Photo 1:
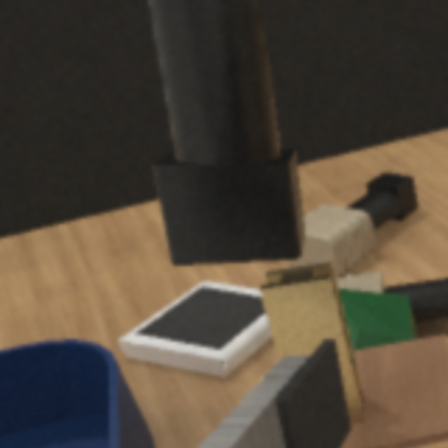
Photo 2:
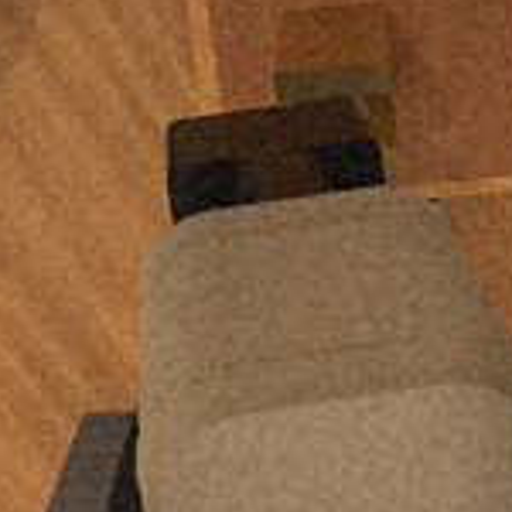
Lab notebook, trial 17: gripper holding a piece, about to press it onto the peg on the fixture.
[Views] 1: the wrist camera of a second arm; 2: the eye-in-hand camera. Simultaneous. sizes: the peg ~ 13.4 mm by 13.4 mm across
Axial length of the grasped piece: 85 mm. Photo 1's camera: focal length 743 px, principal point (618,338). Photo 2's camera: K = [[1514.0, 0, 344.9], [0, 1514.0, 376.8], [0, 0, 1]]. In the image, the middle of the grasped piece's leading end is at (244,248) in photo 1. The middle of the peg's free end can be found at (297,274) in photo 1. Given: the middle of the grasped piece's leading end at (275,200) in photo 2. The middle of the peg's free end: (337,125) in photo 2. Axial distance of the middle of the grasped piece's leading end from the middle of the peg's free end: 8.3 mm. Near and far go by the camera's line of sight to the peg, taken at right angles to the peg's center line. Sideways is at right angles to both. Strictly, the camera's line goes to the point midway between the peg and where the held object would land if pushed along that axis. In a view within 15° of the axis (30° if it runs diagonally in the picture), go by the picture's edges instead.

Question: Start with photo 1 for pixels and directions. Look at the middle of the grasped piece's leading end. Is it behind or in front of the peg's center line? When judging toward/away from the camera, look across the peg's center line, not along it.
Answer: in front

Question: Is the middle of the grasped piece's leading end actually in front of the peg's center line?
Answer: yes

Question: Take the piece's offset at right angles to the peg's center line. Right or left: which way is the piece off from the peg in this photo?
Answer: It's off to the left.

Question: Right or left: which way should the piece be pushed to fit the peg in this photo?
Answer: It should be pushed to the right.

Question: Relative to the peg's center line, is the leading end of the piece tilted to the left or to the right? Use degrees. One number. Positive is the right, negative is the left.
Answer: -6

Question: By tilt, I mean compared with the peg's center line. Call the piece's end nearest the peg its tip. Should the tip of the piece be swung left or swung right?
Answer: It should be swung right.

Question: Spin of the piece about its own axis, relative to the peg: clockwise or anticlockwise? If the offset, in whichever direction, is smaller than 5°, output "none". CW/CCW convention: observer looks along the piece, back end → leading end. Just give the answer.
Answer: none

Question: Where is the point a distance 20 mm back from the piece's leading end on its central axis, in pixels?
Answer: (228,143)

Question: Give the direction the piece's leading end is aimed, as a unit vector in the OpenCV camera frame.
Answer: [-0.04, 0.93, 0.36]

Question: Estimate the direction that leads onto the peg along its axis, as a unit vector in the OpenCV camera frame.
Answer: [0.07, 0.92, 0.39]

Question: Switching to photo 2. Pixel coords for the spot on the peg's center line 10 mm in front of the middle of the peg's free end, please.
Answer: (337,150)

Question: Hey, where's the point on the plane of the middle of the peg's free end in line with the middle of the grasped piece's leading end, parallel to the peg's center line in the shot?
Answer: (278,177)

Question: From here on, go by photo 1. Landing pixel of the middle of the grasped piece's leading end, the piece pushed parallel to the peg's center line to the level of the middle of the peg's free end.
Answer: (255,288)

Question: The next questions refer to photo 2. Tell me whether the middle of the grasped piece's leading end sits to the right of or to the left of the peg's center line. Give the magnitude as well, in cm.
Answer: left, 0.64 cm

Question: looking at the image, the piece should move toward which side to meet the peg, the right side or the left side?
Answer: the right side
